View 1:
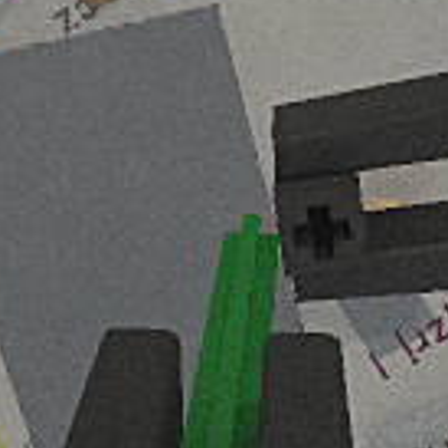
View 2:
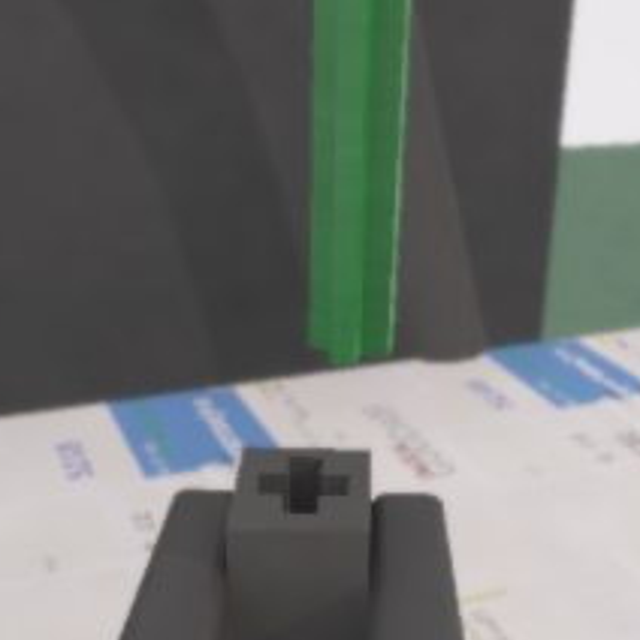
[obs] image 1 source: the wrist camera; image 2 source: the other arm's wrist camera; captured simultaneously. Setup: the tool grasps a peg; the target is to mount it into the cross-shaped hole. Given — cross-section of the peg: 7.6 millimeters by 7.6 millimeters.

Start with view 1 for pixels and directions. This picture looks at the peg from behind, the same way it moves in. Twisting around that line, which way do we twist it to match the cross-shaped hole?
Counterclockwise.
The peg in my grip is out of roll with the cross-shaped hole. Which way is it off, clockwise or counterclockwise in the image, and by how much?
Clockwise, by 10°.
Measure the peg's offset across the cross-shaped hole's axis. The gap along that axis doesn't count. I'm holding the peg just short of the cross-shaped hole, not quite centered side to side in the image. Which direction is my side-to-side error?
Leftward.
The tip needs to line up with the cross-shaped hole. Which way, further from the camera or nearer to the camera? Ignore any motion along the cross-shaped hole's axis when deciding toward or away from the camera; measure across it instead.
Further
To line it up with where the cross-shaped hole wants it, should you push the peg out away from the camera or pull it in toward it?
Push out
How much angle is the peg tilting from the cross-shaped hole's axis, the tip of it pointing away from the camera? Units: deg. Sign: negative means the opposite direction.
1
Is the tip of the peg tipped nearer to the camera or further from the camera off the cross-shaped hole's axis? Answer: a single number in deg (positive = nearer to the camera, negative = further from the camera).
-1
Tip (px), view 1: [251, 240]
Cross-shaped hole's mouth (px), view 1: [321, 233]
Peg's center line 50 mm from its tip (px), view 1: [225, 426]
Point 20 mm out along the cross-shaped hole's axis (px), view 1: [323, 291]
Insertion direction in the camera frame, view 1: [-0.02, -0.33, 0.94]
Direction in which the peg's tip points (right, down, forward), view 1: [-0.01, -0.30, 0.95]
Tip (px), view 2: [351, 346]
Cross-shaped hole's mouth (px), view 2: [302, 484]
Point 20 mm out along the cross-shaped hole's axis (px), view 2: [297, 292]
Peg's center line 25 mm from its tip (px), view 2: [359, 92]
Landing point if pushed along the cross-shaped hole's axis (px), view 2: [350, 429]
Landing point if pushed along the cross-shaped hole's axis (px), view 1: [254, 214]
